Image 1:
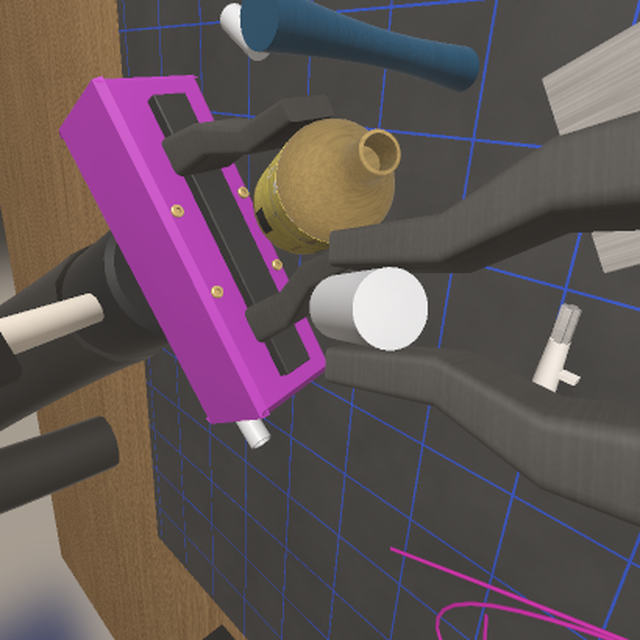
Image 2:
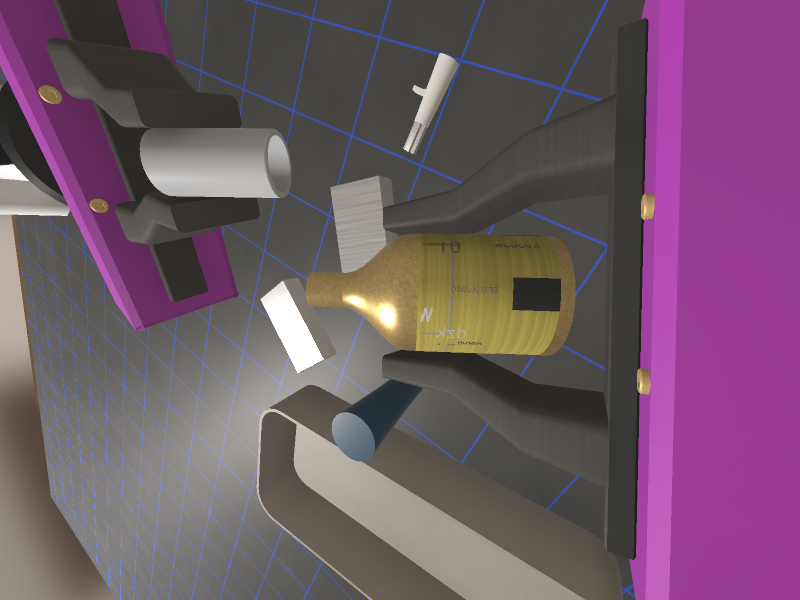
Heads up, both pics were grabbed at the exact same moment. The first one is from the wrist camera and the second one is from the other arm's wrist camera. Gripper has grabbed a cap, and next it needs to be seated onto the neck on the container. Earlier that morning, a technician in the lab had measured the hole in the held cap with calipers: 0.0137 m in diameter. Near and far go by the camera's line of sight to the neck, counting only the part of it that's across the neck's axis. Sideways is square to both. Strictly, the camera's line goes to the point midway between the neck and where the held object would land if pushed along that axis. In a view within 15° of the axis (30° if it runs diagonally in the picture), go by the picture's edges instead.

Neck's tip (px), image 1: (380, 152)
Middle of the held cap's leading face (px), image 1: (340, 307)
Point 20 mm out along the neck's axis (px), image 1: (416, 126)
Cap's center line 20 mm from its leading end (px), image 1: (370, 308)
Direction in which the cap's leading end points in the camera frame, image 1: [-0.36, -0.02, 0.93]
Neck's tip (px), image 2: (311, 289)
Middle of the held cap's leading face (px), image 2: (279, 164)
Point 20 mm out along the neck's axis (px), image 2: (255, 287)
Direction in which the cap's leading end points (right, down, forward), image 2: [1.00, 0.03, -0.04]
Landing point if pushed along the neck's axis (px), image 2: (280, 164)
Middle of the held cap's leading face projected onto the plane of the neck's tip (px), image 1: (340, 307)
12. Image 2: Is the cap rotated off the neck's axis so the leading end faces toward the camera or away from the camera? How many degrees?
0°
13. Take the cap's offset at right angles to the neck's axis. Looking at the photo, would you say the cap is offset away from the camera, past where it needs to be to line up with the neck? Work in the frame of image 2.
No
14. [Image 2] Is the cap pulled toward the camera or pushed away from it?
pulled
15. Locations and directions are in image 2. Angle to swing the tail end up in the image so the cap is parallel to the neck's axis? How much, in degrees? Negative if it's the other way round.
0
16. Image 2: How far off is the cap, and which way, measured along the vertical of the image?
36.4 mm toward the top
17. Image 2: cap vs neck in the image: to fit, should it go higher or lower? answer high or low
low
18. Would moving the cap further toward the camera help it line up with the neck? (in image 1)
No
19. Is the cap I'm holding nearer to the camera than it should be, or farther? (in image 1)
It's nearer than it should be.
